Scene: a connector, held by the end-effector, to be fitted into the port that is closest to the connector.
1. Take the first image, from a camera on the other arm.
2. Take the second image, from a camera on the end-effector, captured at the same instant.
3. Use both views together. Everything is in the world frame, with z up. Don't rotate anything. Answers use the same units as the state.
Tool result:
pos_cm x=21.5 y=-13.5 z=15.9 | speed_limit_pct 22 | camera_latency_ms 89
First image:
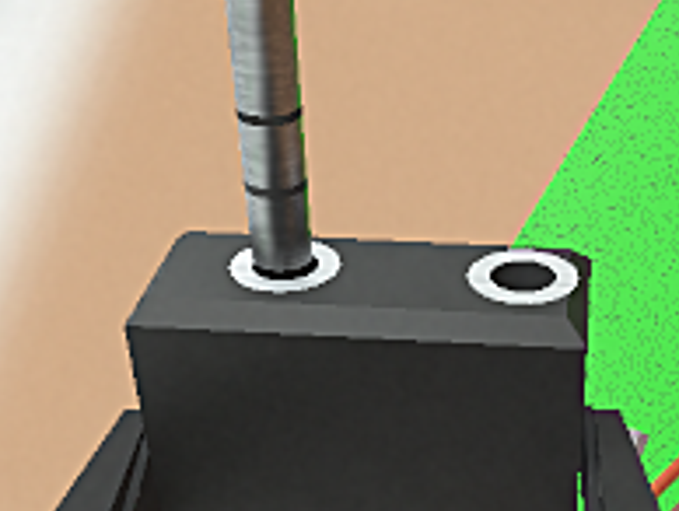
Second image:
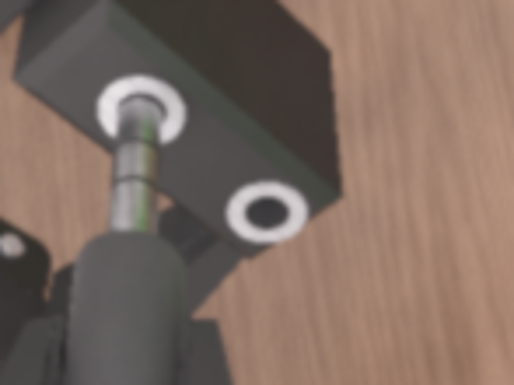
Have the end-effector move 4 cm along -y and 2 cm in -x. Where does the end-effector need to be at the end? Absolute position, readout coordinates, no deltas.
x=19.5 y=-17.5 z=15.9
